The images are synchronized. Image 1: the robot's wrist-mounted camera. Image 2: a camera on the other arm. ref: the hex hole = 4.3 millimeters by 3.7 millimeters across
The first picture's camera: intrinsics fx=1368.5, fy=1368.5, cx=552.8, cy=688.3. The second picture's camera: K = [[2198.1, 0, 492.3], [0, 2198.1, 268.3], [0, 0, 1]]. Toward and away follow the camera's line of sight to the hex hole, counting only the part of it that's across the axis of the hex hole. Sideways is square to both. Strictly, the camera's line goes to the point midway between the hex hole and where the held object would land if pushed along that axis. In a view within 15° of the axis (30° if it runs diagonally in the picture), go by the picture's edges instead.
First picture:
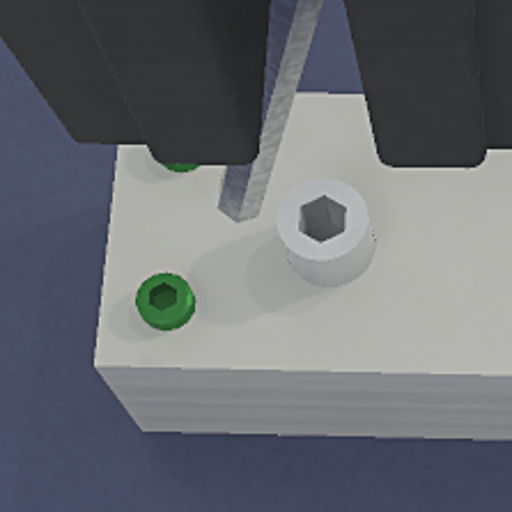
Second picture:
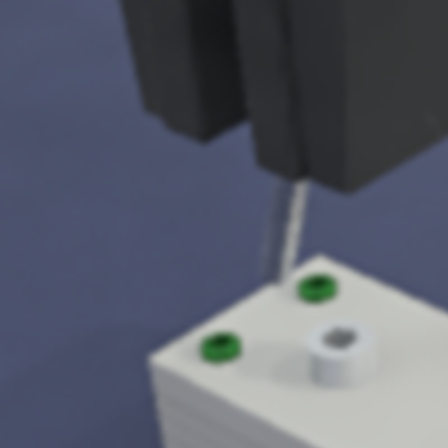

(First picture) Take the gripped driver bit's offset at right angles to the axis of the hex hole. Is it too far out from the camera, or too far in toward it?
Too far in toward the camera, 1.8 mm.
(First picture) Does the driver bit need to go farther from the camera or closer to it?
Farther from the camera, by 1.8 mm.
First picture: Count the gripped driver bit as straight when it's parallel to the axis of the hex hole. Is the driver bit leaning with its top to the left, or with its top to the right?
Top to the right
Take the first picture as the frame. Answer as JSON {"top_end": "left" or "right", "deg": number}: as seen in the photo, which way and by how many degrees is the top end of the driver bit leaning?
{"top_end": "right", "deg": 18}
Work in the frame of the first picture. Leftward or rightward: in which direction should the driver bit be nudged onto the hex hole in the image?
Rightward
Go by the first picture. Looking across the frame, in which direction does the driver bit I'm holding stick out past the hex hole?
To the left.
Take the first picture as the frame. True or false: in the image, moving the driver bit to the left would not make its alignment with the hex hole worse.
False
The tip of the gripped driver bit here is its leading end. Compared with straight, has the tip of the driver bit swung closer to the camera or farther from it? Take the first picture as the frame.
farther
